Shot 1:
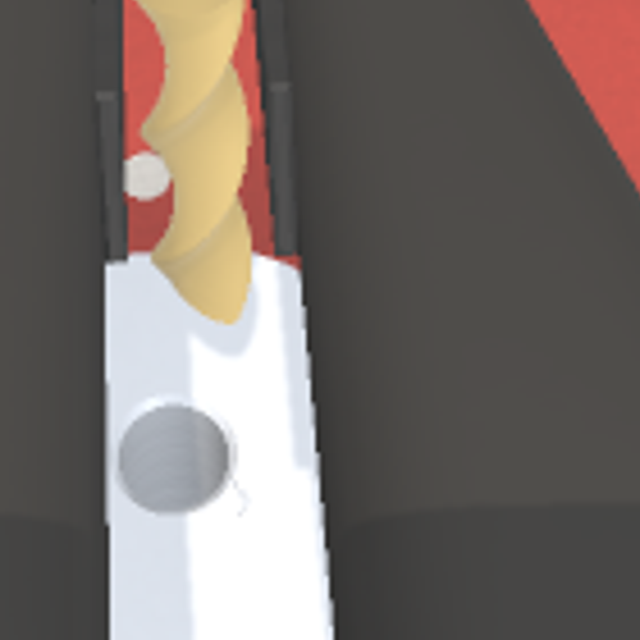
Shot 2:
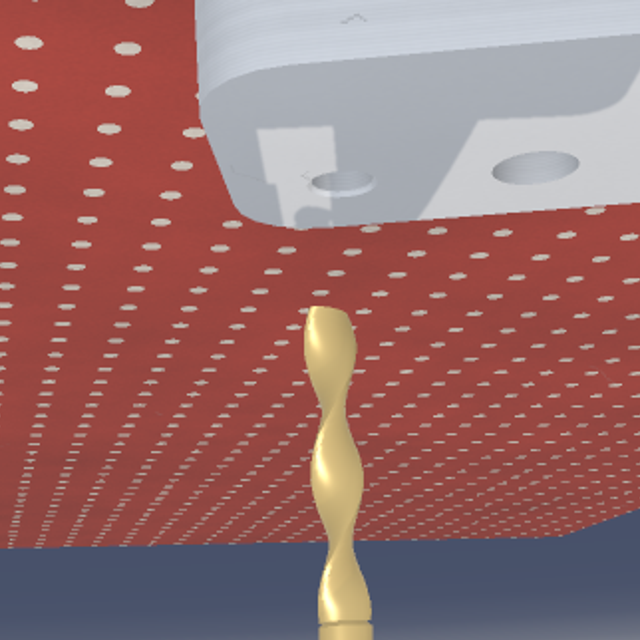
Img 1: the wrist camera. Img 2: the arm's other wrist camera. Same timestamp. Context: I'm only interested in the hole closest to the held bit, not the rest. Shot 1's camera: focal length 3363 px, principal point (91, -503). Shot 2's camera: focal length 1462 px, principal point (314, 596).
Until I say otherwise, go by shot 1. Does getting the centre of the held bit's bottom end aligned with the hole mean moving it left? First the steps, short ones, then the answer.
Leading end at (202, 287), hole at (173, 453)
Gap along the axis ≈ 11.9 mm
Pushed straight in, it lands at (207, 383)
Its miss has a component of 38.8 px right
Scale that way ≈ 17.86 px/mm
Offset = 38.8 / 17.86 = 2.2 mm
So: Yes

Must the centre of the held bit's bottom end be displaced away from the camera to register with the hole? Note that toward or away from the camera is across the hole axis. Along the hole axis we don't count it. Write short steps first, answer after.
Shot 1: leading end at (202, 287), hole at (173, 453)
Shot 2: leading end at (328, 311), hole at (342, 184)
Let g be the gap along the axis, d the offset away from shot 1's camera, and s the offset to the right in shot 1
s ≈ 2.2 mm
In shot 1 it looks 8.4 mm out along the axis: 0.4 g + 0.92 d - 0.01 s = 8.4
In shot 2 it looks 12.5 mm out along the axis: 0.93 g + 0.36 d = 12.5
Solving: g = 11.9 mm, d = 4.0 mm
So: No

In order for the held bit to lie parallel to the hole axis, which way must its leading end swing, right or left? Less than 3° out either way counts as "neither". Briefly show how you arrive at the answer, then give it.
Leading end at (202, 287)
20 mm back along its center line: (192, 102)
If it were straight, that would be at (192, 102)
The difference has a component of 0.0 px right
At about 20.38 px/mm, that's 0.0 / 20.38 = 0.0 mm
Its back end leans asin(0.0 / 20) = 0° that way
So: neither
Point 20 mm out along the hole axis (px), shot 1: (161, 290)
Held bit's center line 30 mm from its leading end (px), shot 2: (344, 601)
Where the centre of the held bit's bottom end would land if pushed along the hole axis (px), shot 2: (322, 200)

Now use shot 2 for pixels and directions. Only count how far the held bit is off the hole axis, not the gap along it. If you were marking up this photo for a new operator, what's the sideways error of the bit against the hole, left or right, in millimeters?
Left, 2.1 mm

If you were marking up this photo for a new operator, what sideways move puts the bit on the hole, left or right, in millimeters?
Right, 2.1 mm
